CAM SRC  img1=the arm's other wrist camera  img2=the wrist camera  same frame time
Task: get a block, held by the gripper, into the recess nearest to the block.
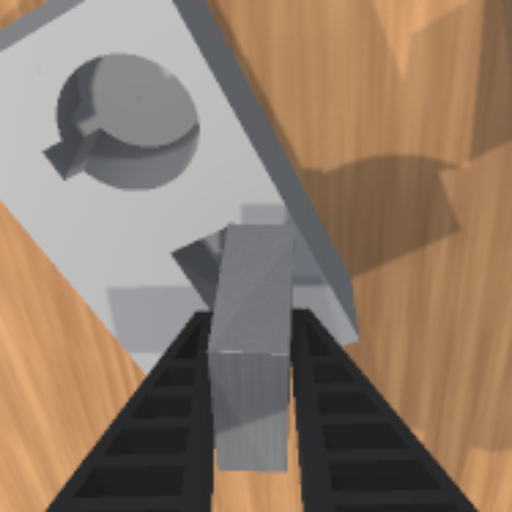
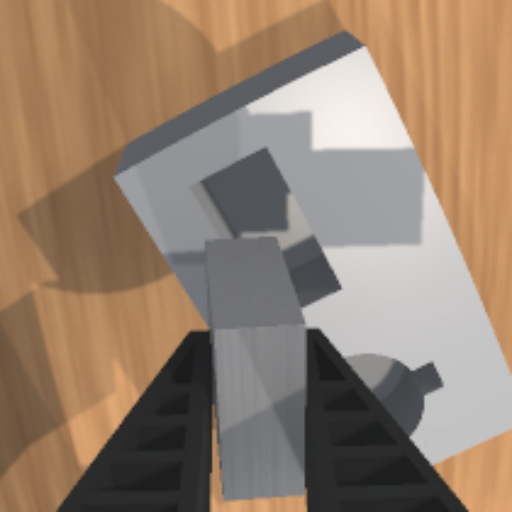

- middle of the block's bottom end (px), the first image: (261, 285)
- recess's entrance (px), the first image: (238, 293)
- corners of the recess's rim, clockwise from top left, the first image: (169, 252), (235, 223), (301, 331), (241, 354)
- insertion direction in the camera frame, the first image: [0.02, -0.67, 0.75]
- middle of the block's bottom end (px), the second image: (242, 313)
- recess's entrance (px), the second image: (268, 238)
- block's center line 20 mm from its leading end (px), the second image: (250, 352)
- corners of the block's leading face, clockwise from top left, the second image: (204, 240), (276, 236), (278, 380), (212, 384)
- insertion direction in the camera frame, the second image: [-0.04, -0.52, 0.85]
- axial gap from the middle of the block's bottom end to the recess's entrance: 14 mm
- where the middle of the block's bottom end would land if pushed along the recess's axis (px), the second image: (240, 288)
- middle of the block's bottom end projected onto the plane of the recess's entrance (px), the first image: (262, 255)
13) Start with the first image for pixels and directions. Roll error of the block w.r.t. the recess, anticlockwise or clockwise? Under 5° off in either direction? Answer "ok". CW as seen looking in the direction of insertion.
clockwise
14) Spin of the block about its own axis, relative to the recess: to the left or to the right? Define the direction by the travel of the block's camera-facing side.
right
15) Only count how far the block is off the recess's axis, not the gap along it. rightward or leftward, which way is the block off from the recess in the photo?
rightward
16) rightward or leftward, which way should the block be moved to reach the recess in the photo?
leftward
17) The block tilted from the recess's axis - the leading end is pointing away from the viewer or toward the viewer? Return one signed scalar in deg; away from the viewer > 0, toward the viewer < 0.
-2
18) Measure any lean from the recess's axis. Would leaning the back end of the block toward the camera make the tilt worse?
No
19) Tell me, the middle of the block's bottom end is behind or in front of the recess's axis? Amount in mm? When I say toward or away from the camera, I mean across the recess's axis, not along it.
in front, 13 mm
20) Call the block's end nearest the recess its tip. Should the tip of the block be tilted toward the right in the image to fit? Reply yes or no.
no
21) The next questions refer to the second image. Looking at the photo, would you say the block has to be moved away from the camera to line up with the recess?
No
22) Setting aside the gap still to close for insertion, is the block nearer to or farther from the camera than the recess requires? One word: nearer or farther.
farther
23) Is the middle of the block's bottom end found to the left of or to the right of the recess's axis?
left
